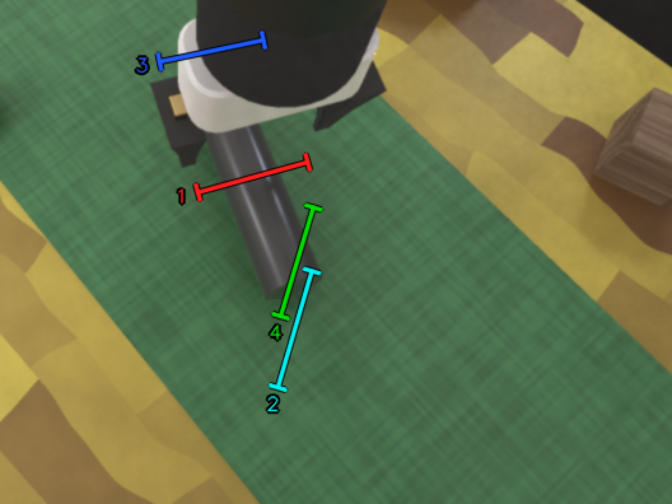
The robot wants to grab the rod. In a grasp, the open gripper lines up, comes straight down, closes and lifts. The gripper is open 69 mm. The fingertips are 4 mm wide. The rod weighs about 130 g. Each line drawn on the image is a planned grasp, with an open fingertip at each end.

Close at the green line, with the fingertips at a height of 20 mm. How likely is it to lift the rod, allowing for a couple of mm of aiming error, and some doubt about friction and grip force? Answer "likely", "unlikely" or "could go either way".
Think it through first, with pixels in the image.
Open fingertips: (280, 316) and (313, 207)
Way in: clear.
The fingers overlap it by 15 mm from their tips.
They meet a corner or a slope.
That's too steep for friction to hold.
Answer: unlikely
